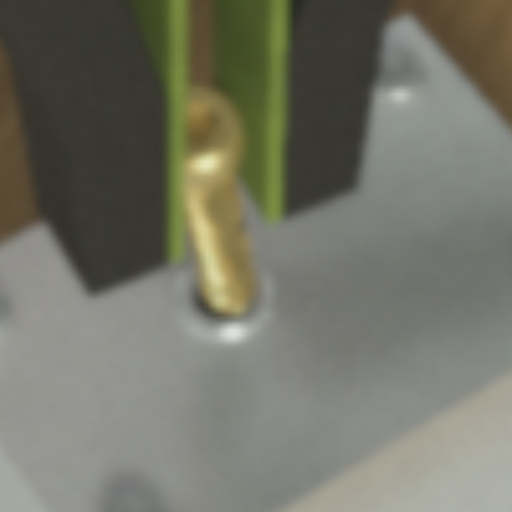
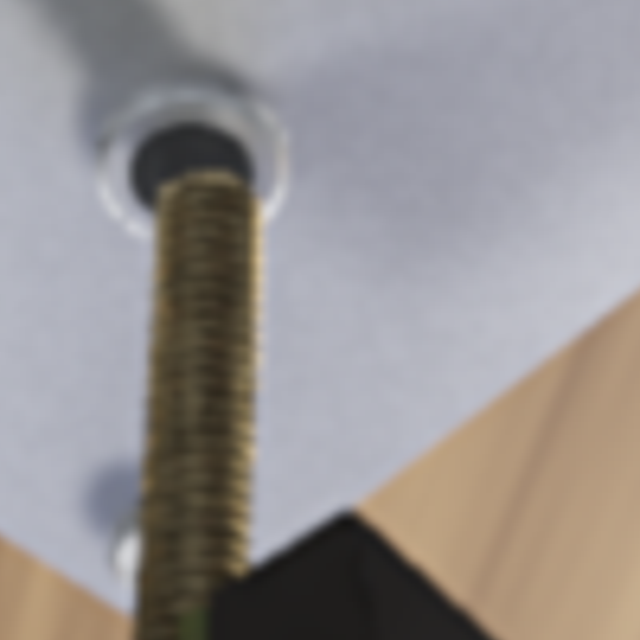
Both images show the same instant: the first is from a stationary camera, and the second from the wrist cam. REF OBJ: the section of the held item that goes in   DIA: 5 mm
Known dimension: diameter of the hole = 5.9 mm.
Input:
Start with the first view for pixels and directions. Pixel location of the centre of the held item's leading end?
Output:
(230, 286)
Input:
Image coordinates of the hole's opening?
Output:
(222, 292)
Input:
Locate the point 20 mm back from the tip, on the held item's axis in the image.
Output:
(209, 197)
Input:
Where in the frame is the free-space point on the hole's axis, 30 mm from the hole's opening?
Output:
(215, 95)
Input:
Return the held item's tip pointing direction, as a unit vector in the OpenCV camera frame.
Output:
[0.10, 0.49, 0.87]
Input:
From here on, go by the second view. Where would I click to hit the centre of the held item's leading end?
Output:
(210, 207)
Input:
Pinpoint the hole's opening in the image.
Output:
(191, 175)
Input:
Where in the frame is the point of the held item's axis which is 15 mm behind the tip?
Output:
(197, 478)
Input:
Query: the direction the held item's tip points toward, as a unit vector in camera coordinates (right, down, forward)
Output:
[0.04, -0.87, 0.50]
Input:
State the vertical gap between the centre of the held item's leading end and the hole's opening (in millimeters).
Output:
1.8 mm
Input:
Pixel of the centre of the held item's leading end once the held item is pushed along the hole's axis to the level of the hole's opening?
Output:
(210, 182)
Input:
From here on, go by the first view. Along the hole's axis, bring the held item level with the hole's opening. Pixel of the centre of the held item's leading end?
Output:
(231, 297)
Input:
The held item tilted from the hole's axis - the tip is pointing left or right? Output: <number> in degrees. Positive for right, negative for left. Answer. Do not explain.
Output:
+4
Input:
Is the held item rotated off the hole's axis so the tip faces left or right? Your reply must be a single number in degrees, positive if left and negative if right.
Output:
-4
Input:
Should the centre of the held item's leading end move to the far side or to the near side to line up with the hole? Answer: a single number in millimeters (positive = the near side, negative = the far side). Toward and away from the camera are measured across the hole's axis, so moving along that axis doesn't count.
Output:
-0.6
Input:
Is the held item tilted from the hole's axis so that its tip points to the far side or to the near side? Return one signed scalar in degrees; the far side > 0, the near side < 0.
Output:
+11
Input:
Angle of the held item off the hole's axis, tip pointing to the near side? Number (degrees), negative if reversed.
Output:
-11
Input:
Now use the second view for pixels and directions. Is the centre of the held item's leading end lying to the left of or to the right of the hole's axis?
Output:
Right
